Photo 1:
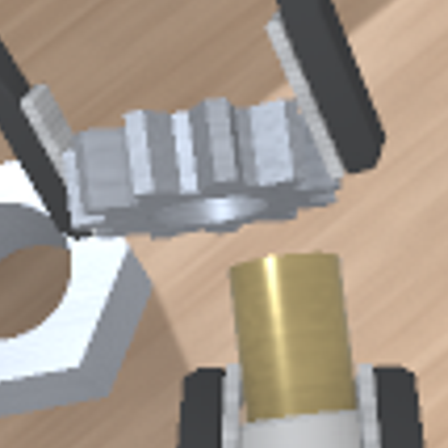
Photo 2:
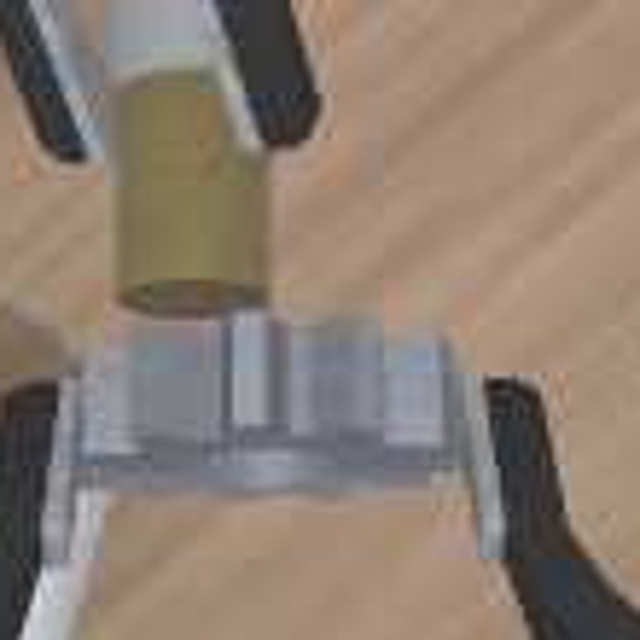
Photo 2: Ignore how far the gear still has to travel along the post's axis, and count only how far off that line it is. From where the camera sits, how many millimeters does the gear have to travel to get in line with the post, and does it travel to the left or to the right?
6 mm, to the left
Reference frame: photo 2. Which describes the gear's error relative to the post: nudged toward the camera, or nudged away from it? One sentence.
It's nudged toward the camera.
